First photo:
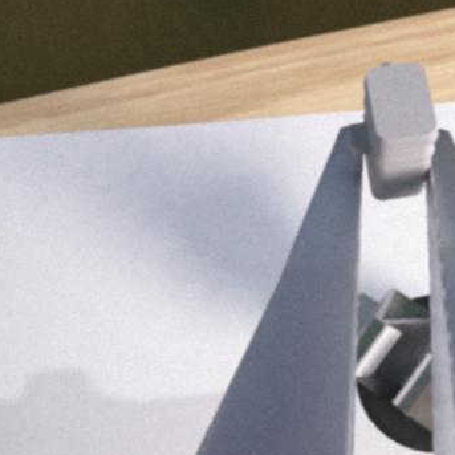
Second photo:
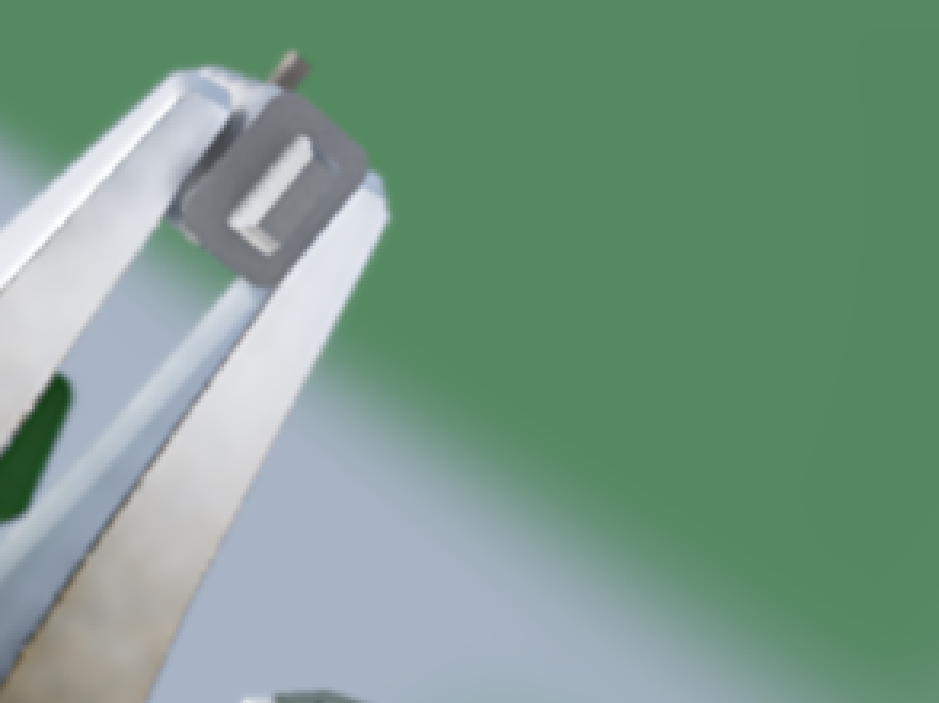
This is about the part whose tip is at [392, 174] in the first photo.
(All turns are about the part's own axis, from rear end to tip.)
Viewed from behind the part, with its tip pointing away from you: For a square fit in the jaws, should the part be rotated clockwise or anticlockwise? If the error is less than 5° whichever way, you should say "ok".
clockwise
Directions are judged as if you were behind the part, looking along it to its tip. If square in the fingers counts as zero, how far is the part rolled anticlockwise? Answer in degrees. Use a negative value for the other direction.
11
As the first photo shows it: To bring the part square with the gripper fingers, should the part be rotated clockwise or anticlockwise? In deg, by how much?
clockwise, 11°
